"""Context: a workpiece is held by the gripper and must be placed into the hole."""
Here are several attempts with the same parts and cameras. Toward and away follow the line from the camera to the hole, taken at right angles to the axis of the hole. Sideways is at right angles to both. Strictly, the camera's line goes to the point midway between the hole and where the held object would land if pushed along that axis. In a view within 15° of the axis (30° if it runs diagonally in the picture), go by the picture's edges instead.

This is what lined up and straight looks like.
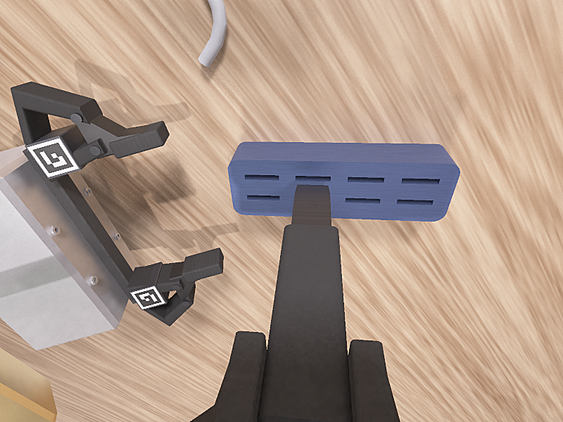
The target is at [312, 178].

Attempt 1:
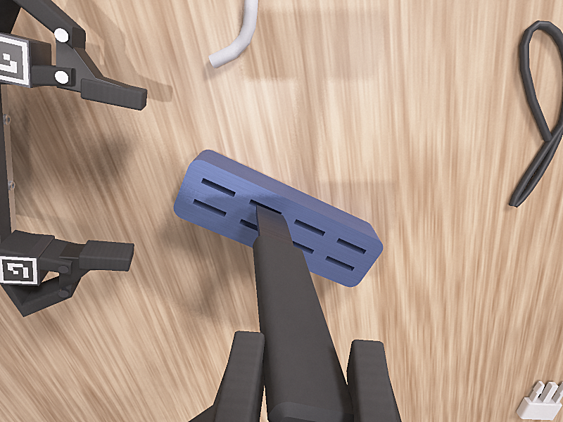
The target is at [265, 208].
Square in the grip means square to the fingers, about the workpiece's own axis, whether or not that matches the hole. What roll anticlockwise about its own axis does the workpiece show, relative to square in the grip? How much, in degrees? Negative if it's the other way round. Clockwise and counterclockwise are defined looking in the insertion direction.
-28

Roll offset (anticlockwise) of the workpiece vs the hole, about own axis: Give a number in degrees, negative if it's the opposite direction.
-1

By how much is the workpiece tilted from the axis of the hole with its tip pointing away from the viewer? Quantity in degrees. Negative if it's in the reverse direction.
-2

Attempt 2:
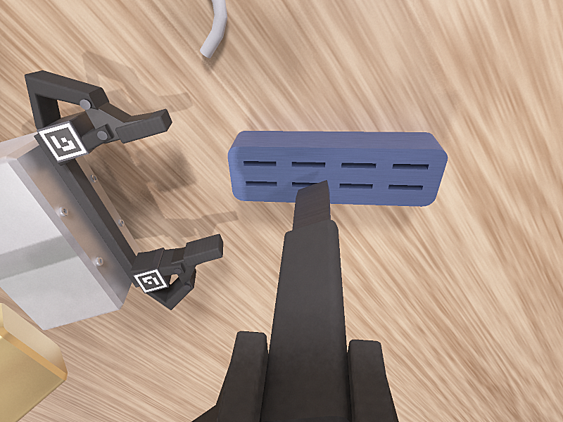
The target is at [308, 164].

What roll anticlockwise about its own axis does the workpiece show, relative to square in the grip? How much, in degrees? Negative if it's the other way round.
24

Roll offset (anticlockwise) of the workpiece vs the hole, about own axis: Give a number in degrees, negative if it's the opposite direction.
24

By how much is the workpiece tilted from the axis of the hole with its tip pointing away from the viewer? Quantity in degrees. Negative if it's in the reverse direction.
-1

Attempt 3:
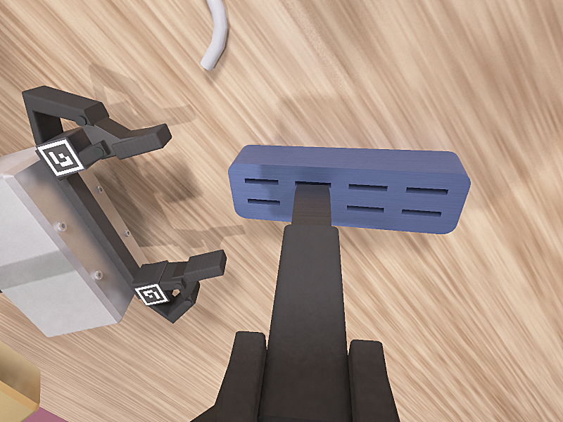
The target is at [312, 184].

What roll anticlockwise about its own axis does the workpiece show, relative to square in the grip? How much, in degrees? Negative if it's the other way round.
0

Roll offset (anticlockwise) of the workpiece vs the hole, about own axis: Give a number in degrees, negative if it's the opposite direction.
-2

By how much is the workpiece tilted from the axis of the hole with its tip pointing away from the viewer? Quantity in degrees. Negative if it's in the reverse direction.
1

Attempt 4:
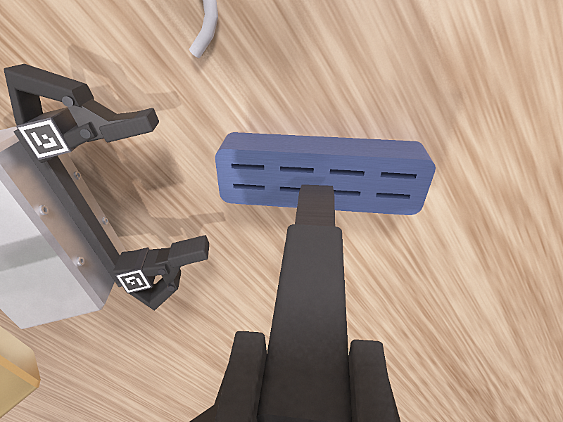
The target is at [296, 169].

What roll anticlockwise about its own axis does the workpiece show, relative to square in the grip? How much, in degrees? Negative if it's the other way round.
0

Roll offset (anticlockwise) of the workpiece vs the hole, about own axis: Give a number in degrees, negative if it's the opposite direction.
2

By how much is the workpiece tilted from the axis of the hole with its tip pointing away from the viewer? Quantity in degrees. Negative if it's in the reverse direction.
0

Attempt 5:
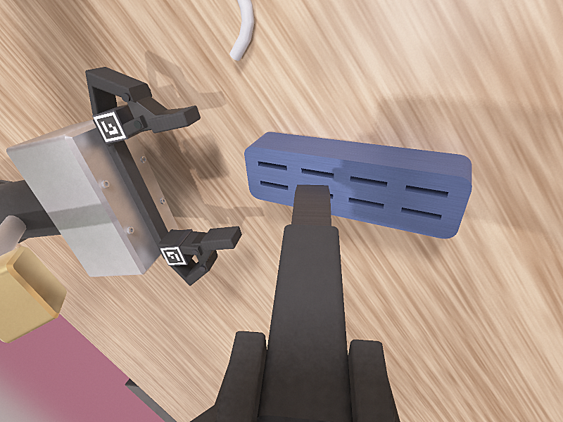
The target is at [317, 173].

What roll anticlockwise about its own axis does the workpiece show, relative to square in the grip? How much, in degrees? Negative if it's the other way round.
0

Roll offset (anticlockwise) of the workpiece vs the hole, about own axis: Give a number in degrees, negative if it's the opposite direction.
-2

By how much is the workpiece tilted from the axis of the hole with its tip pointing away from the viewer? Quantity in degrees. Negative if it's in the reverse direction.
10
